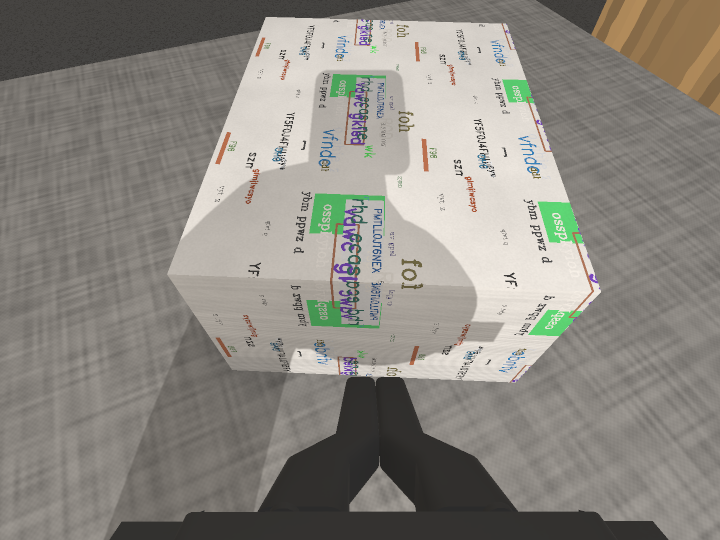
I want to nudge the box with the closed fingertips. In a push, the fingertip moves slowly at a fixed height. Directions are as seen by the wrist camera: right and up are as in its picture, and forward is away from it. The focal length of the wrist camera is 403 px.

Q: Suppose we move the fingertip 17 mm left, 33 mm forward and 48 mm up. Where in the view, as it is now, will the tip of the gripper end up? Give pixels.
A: [326, 244]

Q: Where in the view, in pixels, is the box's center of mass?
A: [379, 183]

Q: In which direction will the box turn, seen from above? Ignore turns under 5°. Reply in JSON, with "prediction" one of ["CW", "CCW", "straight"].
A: {"prediction": "CW"}

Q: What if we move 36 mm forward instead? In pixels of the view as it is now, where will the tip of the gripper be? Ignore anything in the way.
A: [371, 366]

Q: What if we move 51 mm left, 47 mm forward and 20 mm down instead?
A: [249, 407]

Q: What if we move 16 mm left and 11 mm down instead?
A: [323, 432]
